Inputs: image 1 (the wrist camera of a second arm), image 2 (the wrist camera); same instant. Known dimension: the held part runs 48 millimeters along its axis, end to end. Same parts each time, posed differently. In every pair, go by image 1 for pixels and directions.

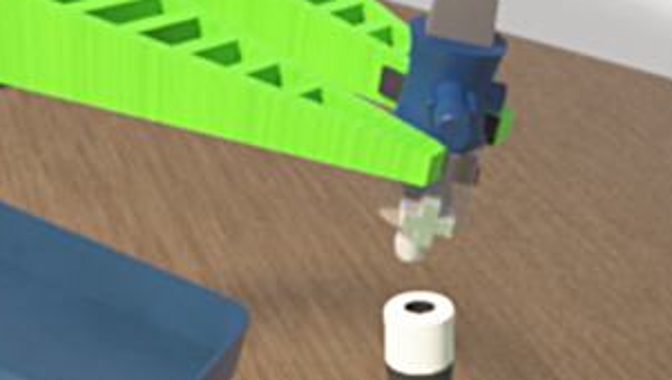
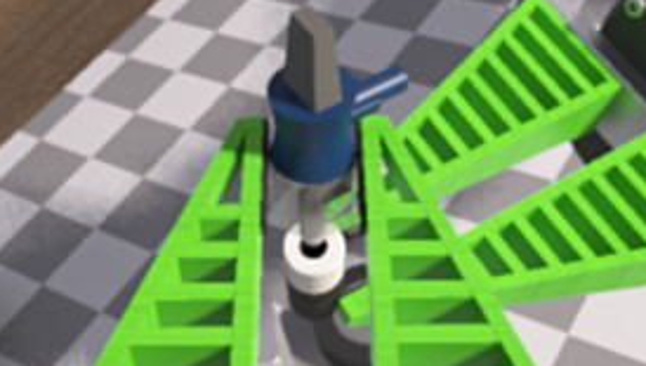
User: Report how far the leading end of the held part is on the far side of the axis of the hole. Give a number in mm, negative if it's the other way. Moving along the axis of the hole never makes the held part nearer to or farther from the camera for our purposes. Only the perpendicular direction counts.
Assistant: 0.9
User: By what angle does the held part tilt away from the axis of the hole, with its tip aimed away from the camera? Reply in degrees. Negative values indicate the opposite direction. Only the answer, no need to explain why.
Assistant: 8
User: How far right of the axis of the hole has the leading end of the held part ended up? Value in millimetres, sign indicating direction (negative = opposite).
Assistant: -1.7

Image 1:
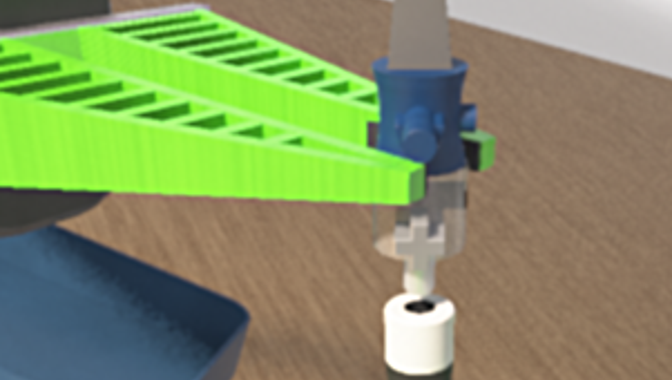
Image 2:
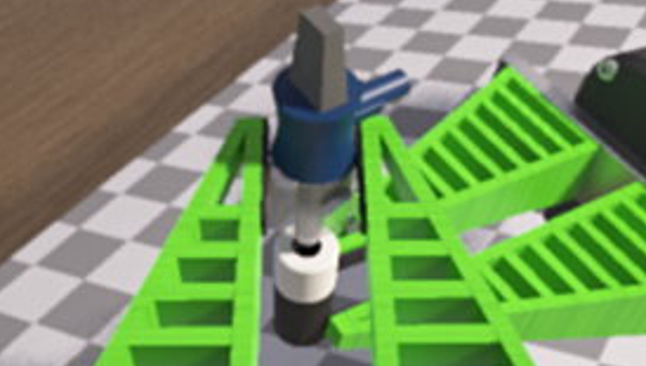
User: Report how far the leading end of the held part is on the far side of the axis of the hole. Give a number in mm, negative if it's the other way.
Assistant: 0.0
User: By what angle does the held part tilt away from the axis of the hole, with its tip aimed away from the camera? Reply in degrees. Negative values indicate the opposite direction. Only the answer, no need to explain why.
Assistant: 0
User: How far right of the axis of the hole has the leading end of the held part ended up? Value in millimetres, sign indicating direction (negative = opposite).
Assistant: -0.1

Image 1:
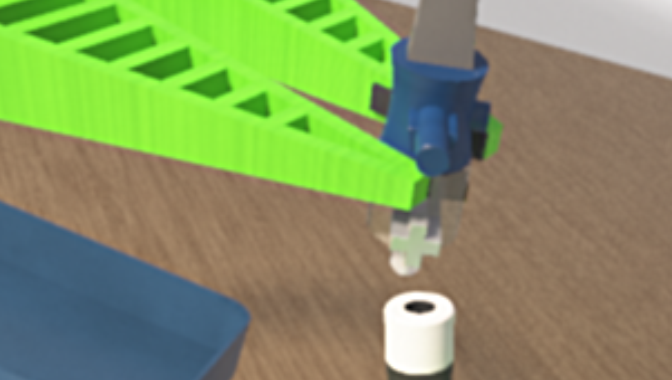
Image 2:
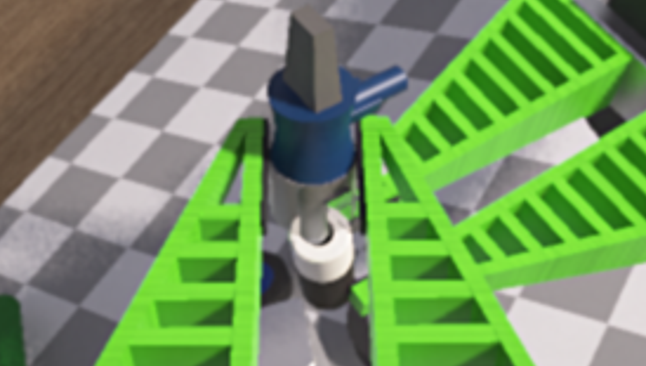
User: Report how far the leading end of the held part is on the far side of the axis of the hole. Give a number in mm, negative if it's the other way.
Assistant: 2.4
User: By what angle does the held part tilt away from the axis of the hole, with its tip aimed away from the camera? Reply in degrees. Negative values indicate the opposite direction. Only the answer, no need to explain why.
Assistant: 11
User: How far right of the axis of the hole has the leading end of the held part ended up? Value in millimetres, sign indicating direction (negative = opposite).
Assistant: -2.4

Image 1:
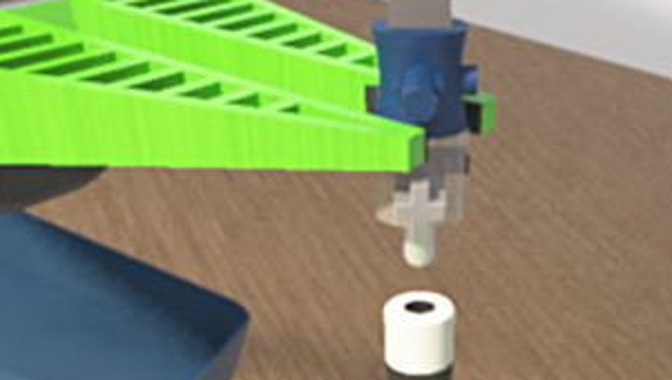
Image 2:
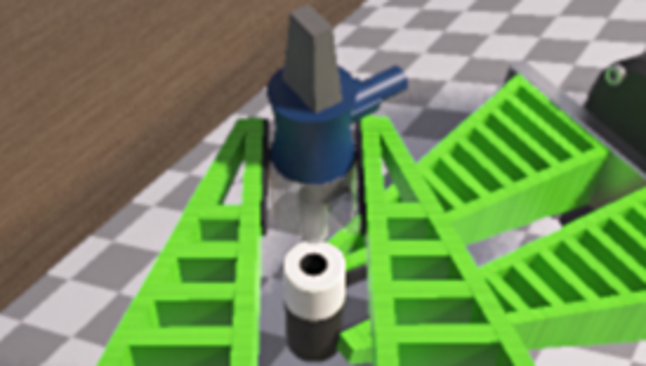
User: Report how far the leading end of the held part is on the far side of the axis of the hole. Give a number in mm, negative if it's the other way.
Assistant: 0.0
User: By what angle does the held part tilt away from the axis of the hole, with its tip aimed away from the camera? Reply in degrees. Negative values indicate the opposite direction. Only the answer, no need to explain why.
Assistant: 0
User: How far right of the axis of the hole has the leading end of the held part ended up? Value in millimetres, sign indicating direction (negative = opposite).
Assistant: 0.0

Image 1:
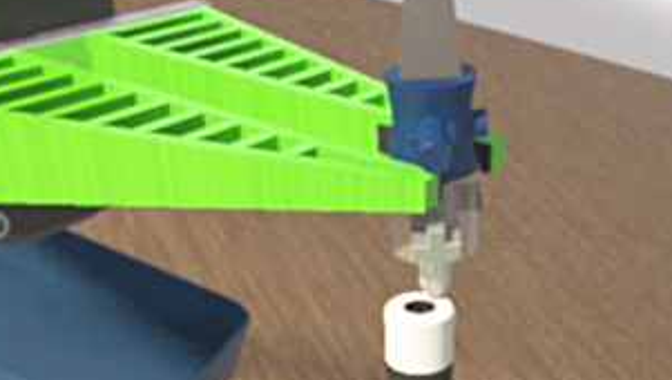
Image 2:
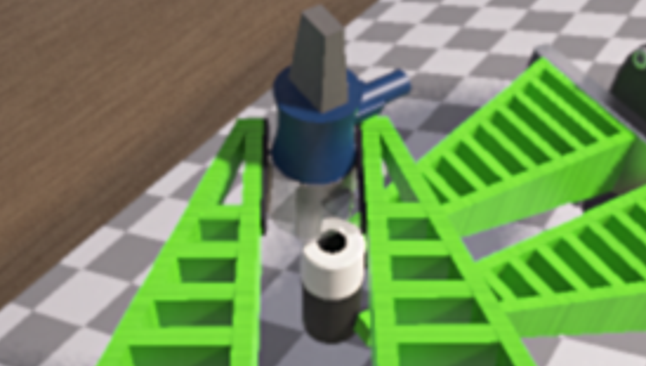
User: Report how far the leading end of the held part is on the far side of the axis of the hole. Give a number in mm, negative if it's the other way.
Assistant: 3.5
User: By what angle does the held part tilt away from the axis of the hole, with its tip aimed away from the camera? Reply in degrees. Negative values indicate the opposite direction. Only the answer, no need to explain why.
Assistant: 3
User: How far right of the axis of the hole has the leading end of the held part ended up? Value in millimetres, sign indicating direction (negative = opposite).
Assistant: 2.5

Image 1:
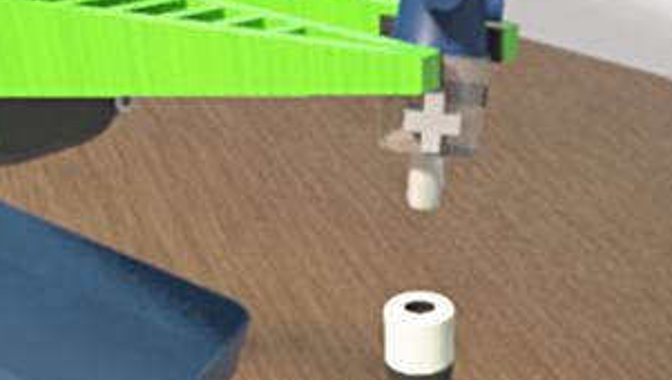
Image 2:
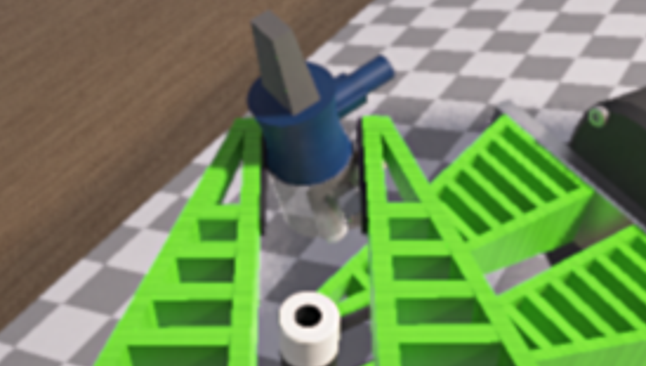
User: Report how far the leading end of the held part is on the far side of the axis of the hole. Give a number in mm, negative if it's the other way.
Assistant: -6.0
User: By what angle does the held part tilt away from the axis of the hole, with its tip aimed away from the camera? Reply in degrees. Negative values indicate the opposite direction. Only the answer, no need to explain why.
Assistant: -10
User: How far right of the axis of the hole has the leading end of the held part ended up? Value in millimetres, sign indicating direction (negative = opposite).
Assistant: 0.6
